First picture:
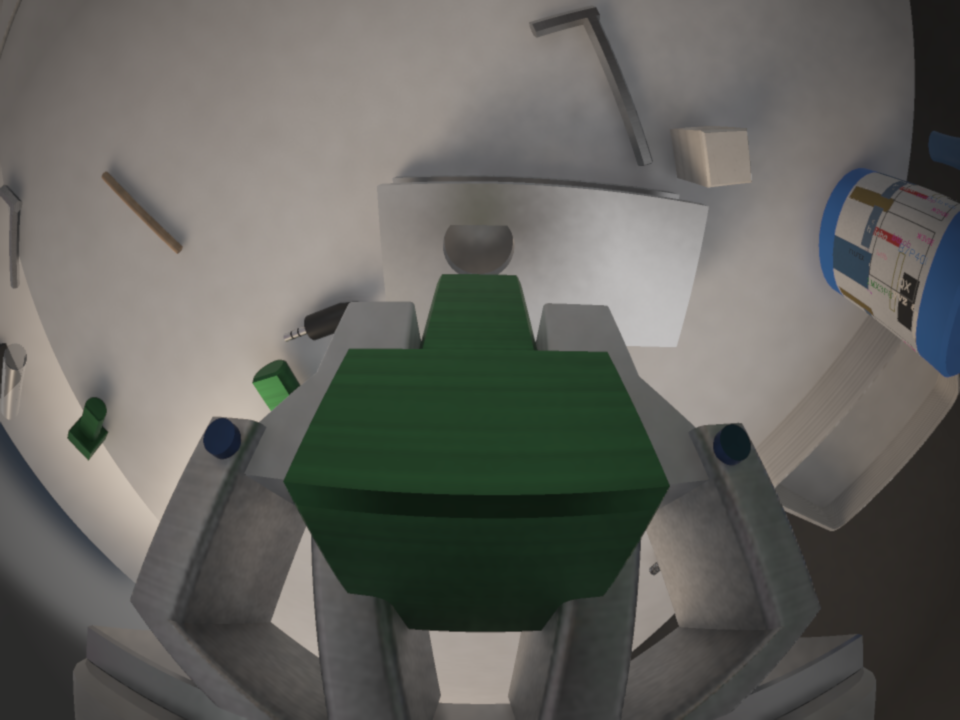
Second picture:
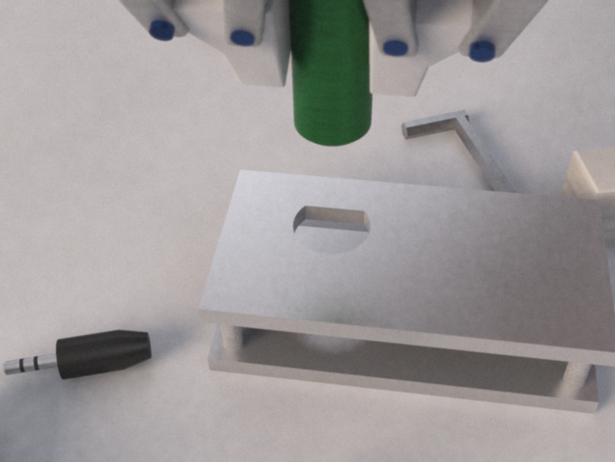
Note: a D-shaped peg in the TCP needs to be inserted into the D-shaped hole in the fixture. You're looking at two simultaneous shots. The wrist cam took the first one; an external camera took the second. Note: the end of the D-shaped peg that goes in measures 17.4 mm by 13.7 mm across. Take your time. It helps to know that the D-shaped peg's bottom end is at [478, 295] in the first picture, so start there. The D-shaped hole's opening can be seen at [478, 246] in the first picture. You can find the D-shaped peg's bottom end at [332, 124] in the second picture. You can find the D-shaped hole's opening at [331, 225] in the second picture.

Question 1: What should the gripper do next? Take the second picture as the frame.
It's lined up and straight, so slide it straight in.
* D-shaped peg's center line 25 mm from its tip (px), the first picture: [478, 363]
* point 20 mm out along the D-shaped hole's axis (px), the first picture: [478, 270]
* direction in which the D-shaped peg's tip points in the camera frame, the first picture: [0.00, -0.54, 0.84]
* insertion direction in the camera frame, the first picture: [0.00, -0.54, 0.84]
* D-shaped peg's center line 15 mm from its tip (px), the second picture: [332, 69]
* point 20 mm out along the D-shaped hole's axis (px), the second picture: [331, 166]
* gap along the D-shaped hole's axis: 33.2 mm
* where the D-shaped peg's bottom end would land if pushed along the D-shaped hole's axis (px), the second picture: [332, 227]
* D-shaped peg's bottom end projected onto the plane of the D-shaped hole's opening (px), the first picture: [479, 249]
